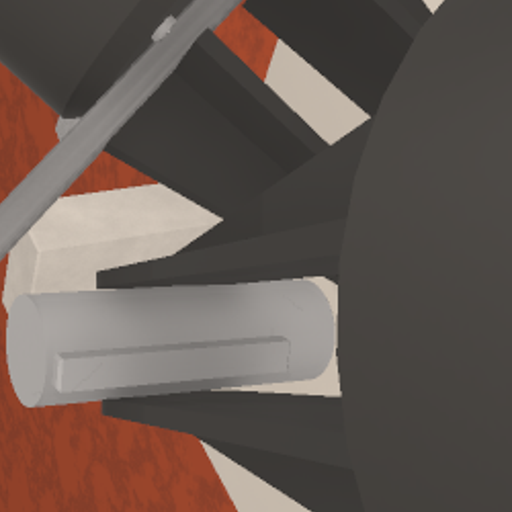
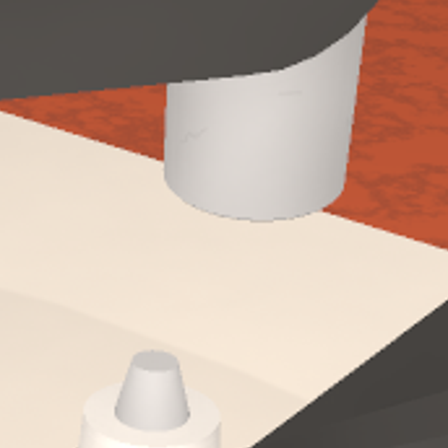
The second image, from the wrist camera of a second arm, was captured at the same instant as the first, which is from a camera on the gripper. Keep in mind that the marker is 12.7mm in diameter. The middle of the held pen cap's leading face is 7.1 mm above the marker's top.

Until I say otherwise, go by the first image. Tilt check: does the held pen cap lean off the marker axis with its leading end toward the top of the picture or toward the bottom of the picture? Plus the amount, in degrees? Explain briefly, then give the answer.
Leading end at (305, 329)
30 mm back along its center line: (142, 341)
If it were straight, that would be at (141, 363)
The difference has a component of 21.1 px toward the top of the picture
At about 6.5 px/mm, that's 21.1 / 6.5 = 3.2 mm
Its back end leans asin(3.2 / 30) = 6° that way, so its leading end points toward the bottom of the picture
Answer: 6 degrees down

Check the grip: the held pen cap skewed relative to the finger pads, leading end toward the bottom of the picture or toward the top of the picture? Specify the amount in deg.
2 degrees up

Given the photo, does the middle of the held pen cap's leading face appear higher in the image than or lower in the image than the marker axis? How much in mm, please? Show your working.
Leading end at (305, 329), marker at (367, 184)
Gap along the axis ≈ 7.1 mm
Pushed straight on, it lands at (341, 321)
Its miss has a component of 130.0 px toward the bottom of the picture
Scale that way ≈ 6.22 px/mm
Offset = 130.0 / 6.22 = 20.9 mm
Answer: 20.9 mm lower

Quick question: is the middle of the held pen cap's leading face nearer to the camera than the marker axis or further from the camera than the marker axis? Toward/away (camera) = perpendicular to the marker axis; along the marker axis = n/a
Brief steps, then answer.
The first image: leading end at (305, 329), marker at (367, 184)
The second image: leading end at (253, 178), marker at (155, 360)
Let g be the gap along the axis, d the offset away from the first image's camera, and s the offset downward in the first image
s ≈ 20.9 mm
In the first image it looks 12.9 mm out along the axis: 0.81 g + 0.58 d - 0.04 s = 12.9
In the second image it looks 7.9 mm across the axis (right is positive): 0.97 d - 0.26 s = 7.9
Solving: g = 7.1 mm, d = 13.7 mm
Answer: further

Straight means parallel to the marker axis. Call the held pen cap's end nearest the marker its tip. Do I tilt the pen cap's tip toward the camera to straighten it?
Yes.

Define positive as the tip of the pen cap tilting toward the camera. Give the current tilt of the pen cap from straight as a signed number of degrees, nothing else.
-3
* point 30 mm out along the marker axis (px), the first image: (196, 211)
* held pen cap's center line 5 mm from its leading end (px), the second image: (257, 127)
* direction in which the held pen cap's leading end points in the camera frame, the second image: [-0.02, 0.75, 0.67]
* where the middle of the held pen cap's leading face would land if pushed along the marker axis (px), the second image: (246, 250)

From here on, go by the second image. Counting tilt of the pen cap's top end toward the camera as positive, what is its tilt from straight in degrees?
7°

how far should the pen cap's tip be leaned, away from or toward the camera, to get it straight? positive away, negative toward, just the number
-7°

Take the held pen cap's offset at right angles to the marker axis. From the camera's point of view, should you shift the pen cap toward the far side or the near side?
The near side

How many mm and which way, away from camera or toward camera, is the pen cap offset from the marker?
24.0 mm away from the camera.
